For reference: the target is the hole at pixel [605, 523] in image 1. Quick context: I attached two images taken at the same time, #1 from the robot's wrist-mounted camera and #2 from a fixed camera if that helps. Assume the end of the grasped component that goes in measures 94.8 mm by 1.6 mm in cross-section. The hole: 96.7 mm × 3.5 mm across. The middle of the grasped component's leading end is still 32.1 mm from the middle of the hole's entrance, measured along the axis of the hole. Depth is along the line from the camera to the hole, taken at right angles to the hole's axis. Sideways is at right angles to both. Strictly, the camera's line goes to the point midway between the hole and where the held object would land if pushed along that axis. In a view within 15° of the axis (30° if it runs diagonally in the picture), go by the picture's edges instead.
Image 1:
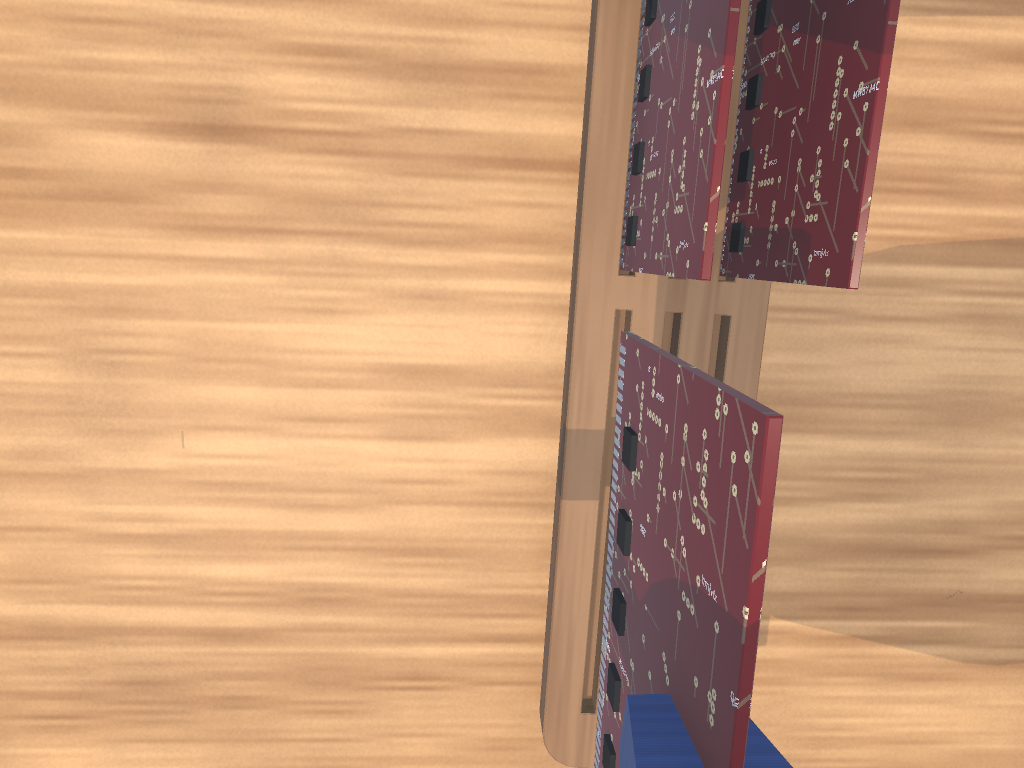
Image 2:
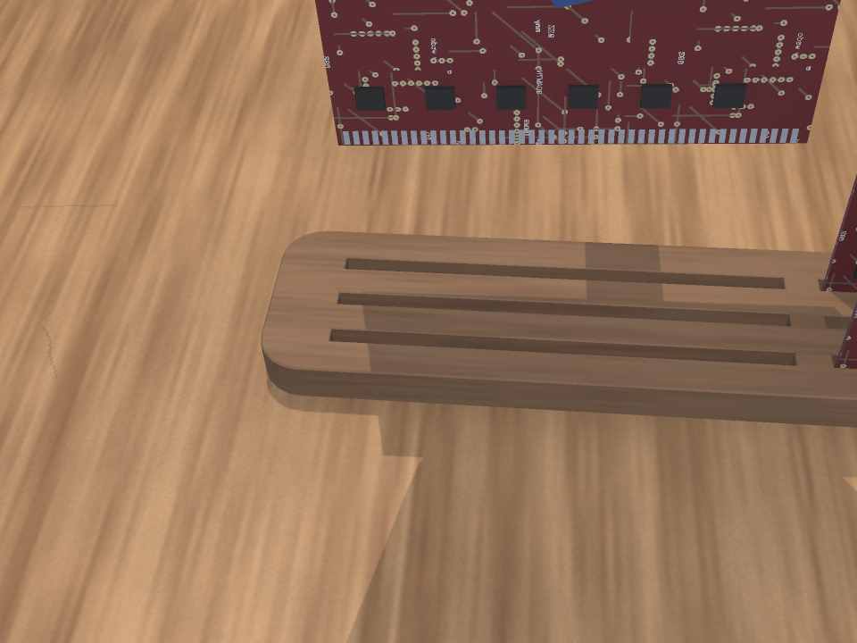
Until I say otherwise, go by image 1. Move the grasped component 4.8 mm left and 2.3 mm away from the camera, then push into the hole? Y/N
No. That move goes the wrong way. Move the grasped component 4.8 mm right and 2.3 mm away from the camera. Then guide it straight in.
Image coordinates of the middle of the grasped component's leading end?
(609, 588)
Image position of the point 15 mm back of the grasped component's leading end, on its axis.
(629, 633)
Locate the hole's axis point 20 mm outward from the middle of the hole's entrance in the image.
(623, 560)
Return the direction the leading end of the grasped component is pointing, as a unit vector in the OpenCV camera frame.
[-0.08, -0.21, 0.97]
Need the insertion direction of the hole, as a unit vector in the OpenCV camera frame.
[-0.06, -0.19, 0.98]
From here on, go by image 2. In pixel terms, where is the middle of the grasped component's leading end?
(568, 142)
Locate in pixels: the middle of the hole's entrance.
(561, 272)
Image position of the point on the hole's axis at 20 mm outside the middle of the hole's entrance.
(565, 204)
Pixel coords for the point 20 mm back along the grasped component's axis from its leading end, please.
(570, 61)
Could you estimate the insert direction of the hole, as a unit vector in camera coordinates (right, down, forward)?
[0.04, 0.68, 0.73]
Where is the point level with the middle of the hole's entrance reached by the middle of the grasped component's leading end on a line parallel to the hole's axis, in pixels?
(560, 255)
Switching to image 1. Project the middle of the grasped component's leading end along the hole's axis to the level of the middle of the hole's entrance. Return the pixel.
(582, 523)
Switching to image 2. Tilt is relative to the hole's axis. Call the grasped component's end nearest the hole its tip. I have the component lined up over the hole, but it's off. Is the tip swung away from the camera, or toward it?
Away from the camera.
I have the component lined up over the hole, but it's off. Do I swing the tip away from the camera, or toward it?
Toward the camera.
